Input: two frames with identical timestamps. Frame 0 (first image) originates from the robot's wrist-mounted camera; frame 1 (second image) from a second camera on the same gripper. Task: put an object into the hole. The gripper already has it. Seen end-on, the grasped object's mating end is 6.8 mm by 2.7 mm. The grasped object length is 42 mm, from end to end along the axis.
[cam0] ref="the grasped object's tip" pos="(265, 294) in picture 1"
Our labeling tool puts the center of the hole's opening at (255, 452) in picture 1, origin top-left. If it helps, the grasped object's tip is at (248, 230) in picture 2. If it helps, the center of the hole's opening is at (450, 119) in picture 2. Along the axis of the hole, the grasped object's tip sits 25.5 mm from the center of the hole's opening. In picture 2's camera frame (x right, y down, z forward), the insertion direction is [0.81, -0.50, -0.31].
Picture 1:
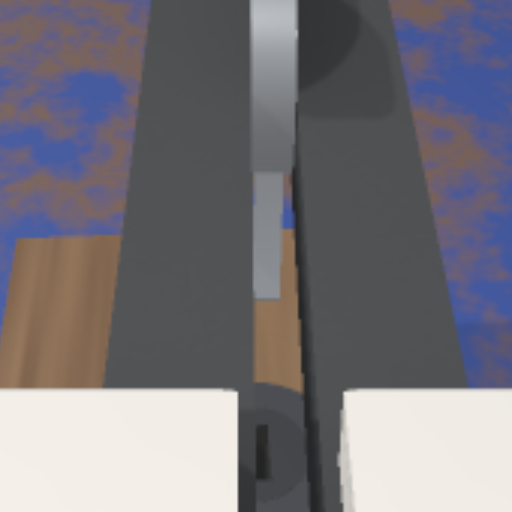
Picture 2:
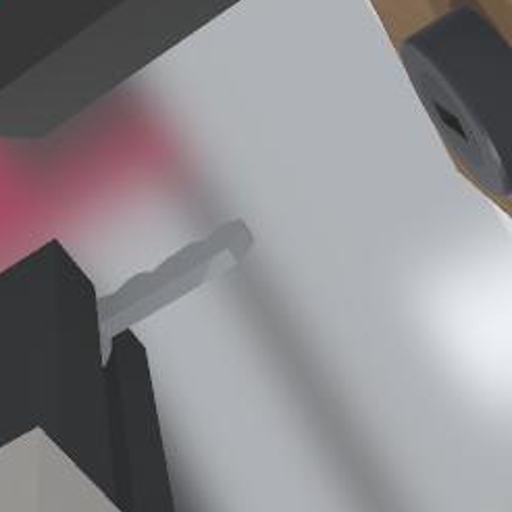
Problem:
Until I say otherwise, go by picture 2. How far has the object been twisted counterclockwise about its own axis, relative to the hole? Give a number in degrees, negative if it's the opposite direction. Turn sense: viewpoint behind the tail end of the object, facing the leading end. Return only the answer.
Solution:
-2.8

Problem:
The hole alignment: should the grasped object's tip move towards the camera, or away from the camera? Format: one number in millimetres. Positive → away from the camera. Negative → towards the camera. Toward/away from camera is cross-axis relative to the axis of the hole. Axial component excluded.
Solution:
0.4

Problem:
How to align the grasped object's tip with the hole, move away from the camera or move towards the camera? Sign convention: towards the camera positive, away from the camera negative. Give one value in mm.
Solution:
-0.4
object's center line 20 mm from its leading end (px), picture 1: (268, 146)
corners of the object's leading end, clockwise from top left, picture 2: (241, 218), (251, 233), (255, 241), (244, 226)
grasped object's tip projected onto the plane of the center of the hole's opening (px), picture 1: (263, 452)
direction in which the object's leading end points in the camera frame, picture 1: [0.00, 0.84, 0.54]
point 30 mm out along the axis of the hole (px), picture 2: (220, 254)
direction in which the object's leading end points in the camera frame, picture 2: [0.81, -0.51, -0.29]
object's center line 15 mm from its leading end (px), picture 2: (145, 291)
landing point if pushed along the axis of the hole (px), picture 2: (446, 113)
